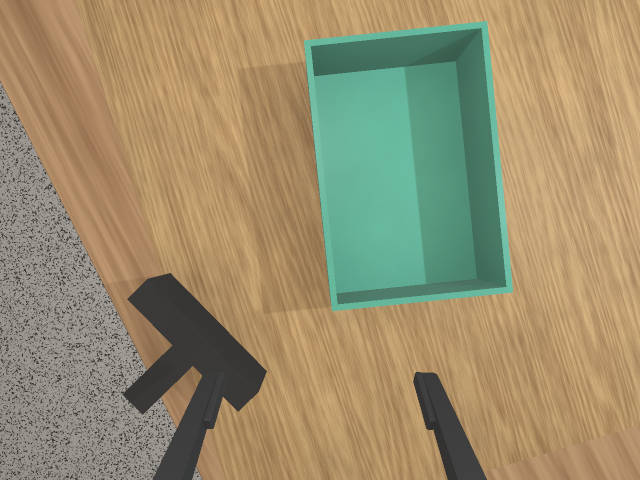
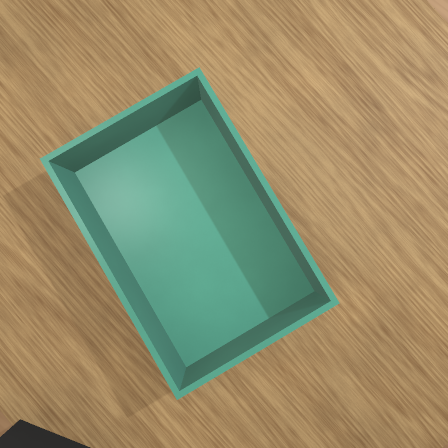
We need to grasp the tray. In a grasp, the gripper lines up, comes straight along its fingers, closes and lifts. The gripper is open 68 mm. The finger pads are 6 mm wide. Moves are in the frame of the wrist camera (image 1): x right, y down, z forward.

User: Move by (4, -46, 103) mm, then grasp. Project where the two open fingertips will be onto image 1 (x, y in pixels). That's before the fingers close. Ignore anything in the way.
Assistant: (277, 245) and (375, 245)

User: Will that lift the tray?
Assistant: Yes.
